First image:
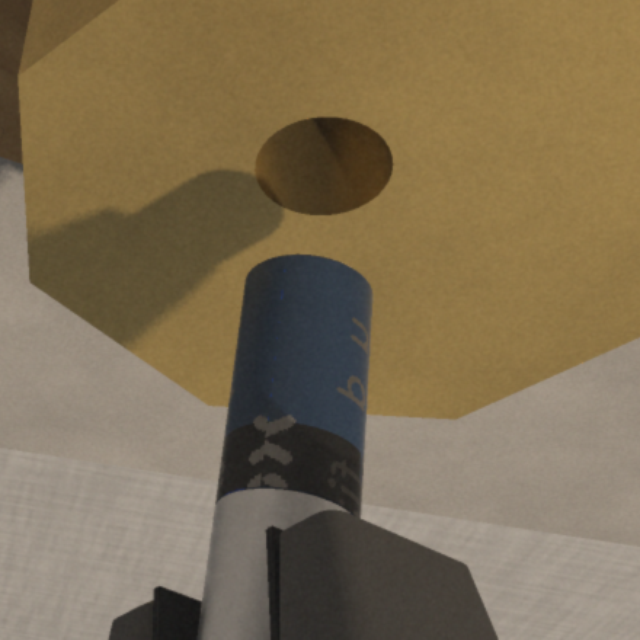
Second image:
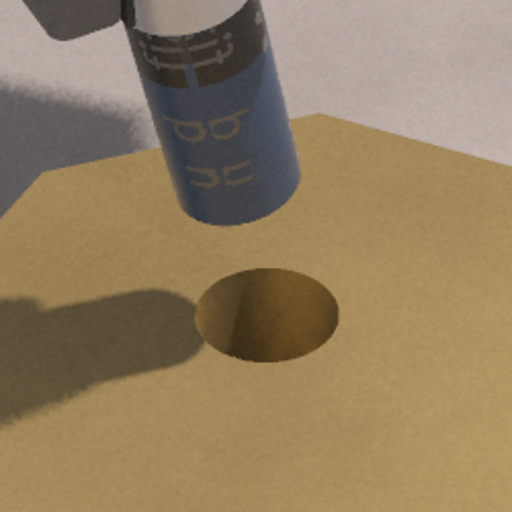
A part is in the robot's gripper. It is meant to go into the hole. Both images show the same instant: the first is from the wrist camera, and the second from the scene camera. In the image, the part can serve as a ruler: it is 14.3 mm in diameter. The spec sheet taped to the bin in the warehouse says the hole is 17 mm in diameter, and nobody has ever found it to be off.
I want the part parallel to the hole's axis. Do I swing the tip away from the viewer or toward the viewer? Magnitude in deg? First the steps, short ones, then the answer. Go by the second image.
If it were straight, the part would be seen about 53° from end-on
It's seen about 49° from end-on
Its back end leans 53 - 49 = 4° toward the viewer, so its tip points away from the viewer
Answer: Toward, 4 deg

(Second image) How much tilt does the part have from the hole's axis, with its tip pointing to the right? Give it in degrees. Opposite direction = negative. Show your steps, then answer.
Tip at (238, 183)
20 mm back along its center line: (200, 42)
If it were straight, that would be at (233, 29)
The difference has a component of 33.6 px to the left
At about 9.56 px/mm, that's 33.6 / 9.56 = 3.5 mm
Its back end leans asin(3.5 / 20) = 10° that way, so its tip points to the right
Answer: 10

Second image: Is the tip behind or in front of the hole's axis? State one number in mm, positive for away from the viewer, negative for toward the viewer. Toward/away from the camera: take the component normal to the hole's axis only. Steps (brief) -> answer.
The second image: tip at (238, 183), hole at (266, 314)
The first image: tip at (308, 287), hole at (323, 167)
Let g be the gap along the axis, d the offset away from the second image's camera, and s the offset to the right in the second image
s ≈ -2.8 mm
In the second image it looks 14.6 mm out along the axis: 0.76 g + 0.65 d = 14.6
In the first image it looks 13.3 mm out along the axis: 0.7 g - 0.69 d - 0.21 s = 13.3
Solving: g = 18.7 mm, d = 0.6 mm
Answer: 0.6
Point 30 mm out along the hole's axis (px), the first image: (342, 367)
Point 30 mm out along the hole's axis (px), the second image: (262, 101)
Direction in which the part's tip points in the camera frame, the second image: [0.18, 0.61, 0.77]
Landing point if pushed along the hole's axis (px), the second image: (242, 311)
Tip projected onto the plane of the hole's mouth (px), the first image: (300, 171)
